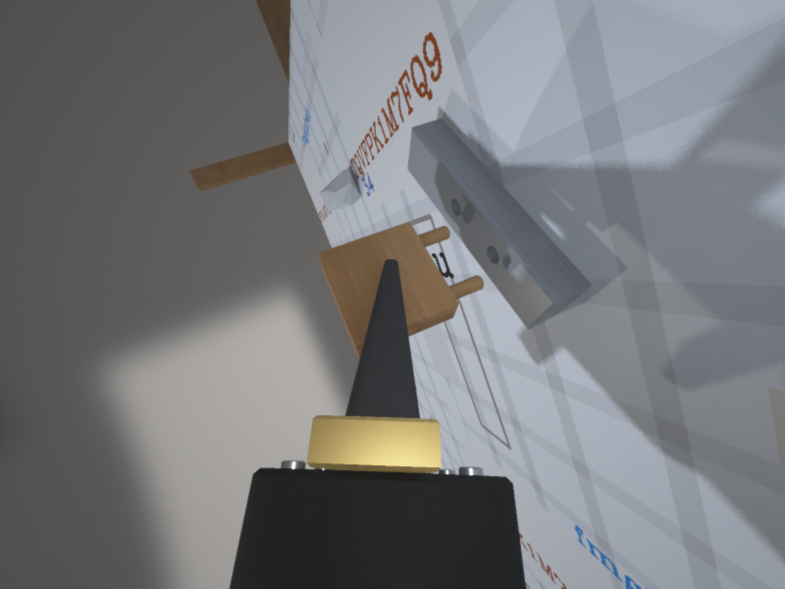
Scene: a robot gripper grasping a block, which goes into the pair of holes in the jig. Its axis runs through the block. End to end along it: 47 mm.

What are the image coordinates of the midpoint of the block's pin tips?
x=463, y=255
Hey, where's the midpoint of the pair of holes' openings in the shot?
x=472, y=230
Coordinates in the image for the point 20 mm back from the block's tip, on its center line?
x=411, y=275
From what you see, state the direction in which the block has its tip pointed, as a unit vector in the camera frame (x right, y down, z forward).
[0.91, -0.36, 0.19]
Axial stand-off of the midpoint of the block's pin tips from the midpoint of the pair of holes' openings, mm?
6.5 mm
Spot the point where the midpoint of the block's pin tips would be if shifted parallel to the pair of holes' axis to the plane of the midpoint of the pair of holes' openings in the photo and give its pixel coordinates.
x=478, y=248
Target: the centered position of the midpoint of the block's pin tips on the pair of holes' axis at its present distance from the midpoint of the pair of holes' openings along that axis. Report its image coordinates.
x=457, y=236
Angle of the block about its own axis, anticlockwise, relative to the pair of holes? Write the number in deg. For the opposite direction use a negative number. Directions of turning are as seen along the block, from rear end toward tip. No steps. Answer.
+2
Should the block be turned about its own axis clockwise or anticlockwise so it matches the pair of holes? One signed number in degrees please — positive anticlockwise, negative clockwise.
-2
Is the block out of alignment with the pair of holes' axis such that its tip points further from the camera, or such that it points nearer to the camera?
nearer
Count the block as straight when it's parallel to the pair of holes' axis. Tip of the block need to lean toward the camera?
No
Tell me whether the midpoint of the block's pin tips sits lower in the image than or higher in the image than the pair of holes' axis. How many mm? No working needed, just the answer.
6.8 mm lower
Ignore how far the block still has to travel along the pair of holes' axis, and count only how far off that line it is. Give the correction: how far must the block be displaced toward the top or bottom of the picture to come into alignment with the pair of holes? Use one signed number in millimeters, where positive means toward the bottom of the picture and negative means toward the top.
-6.8 mm
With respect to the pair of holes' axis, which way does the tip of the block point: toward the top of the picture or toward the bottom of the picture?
down
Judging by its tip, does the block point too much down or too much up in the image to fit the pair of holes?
down
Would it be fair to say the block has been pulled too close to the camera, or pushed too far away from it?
pushed
